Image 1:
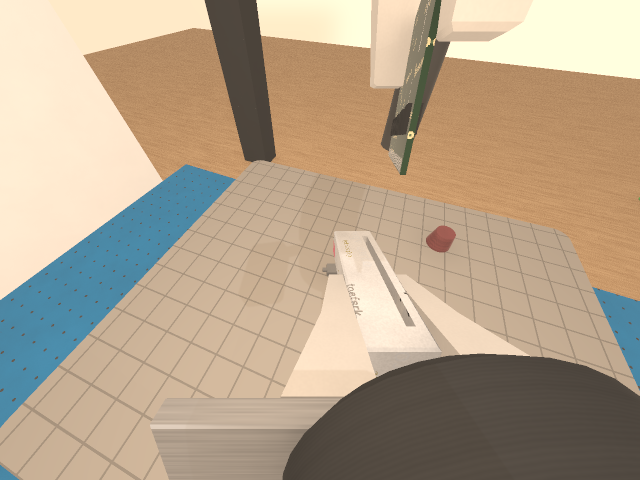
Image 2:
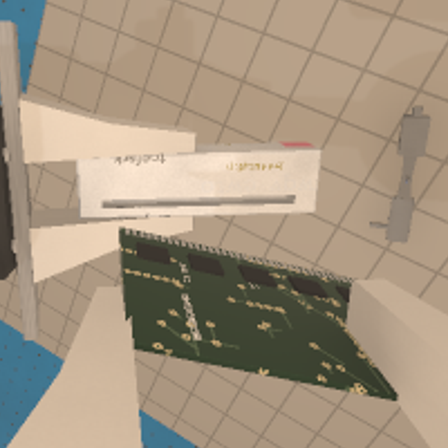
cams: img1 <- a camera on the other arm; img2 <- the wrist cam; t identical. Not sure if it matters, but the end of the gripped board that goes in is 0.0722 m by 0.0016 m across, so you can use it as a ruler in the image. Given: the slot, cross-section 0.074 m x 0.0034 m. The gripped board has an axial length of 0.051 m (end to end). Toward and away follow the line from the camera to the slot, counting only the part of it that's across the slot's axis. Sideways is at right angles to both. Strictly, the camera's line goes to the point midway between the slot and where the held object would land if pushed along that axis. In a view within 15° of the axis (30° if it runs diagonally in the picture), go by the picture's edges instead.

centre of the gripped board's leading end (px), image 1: (393, 161)
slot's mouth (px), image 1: (380, 267)
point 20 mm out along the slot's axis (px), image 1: (386, 230)
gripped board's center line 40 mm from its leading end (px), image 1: (417, 37)
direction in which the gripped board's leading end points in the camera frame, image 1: [-0.04, 0.90, 0.43]
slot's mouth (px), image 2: (198, 201)
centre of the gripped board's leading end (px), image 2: (241, 256)
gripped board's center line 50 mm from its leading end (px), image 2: (309, 376)
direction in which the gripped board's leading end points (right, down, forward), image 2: [-0.02, -0.35, 0.94]
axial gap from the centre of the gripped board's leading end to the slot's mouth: 50 mm
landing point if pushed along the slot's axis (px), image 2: (208, 201)
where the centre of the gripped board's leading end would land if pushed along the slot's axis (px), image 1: (378, 263)
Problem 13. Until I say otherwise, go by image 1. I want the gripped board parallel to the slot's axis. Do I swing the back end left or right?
left
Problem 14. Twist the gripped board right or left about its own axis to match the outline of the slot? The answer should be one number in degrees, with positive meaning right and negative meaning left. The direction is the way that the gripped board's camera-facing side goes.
15
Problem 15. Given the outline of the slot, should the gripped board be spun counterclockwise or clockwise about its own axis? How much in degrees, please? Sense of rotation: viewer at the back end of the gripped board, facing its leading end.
counterclockwise, 15°
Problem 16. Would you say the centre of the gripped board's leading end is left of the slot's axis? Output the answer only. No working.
yes
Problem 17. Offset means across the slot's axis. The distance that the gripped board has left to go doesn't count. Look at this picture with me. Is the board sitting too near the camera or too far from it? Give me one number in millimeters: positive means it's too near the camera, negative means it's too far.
-3 mm
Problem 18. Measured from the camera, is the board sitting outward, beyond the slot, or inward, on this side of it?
Outward
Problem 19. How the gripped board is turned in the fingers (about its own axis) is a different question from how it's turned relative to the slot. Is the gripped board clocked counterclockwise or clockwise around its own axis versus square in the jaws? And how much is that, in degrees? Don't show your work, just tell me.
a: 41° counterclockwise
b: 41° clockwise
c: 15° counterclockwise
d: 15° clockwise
d
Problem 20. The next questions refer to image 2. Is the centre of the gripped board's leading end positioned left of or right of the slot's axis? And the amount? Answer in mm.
right, 3 mm
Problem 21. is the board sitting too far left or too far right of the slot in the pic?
too far right
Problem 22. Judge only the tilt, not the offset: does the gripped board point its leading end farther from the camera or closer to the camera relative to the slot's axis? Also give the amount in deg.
closer, 2°
